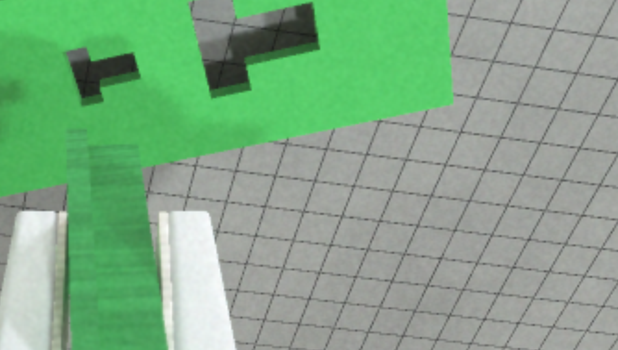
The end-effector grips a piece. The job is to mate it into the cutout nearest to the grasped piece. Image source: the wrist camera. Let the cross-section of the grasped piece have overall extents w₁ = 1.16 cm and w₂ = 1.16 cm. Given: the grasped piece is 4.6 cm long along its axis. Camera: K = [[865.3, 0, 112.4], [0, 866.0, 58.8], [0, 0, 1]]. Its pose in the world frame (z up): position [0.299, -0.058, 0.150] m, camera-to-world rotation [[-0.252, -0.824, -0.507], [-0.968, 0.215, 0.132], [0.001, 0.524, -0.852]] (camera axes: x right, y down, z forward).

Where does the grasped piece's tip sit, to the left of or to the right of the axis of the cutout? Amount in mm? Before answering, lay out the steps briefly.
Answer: Tip at (102, 156), cutout at (104, 72)
Gap along the axis ≈ 26.4 mm
Pushed straight in, it lands at (103, 69)
Its miss has a component of 1.0 px left
Scale that way ≈ 5.29 px/mm
Offset = 1.0 / 5.29 = 0.2 mm
Answer: left, 0.2 mm
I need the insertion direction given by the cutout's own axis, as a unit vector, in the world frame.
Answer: [0.00, 0.00, -1.00]
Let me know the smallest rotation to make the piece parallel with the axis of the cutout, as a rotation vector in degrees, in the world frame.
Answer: [-4, -1, 0]
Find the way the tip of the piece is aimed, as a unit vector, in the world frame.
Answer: [-0.01, 0.07, -1.00]
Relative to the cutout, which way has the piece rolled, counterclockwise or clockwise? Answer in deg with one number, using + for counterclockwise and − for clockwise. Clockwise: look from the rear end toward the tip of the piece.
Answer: -15
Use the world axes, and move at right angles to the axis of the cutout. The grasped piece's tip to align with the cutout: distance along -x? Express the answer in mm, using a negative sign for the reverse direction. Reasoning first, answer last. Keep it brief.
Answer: Move right ≈ 0.2 mm, along [-0.27, -0.96, 0.00]
Move to the far side ≈ 0.7 mm, along [-0.96, 0.27, 0.00]
x: 0.2 × -0.27 + 0.7 × -0.96 = -0.7 mm
Answer: 0.7
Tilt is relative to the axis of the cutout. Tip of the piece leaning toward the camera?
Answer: No
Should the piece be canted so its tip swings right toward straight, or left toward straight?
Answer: Right
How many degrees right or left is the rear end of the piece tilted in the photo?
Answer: 3° right.
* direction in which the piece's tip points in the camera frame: [-0.06, -0.50, 0.87]
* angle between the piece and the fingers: 19°
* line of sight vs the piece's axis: 36°
